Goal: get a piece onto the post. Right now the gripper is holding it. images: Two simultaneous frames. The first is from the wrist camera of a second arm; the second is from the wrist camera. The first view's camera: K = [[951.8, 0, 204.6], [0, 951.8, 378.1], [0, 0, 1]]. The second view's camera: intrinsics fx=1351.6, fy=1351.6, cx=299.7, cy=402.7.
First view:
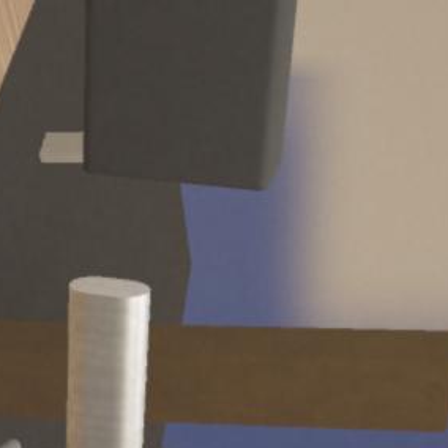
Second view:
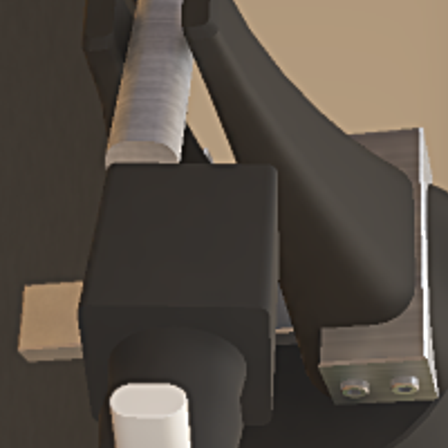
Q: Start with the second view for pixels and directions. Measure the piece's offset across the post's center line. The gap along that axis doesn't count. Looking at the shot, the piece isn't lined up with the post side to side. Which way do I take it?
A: Left
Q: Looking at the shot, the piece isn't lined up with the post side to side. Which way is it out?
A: Right
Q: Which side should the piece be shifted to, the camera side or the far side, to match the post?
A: The far side, 2.5 mm.
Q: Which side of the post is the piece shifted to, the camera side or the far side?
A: The camera side, 2.5 mm.
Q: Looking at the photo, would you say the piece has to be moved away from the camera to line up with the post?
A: Yes
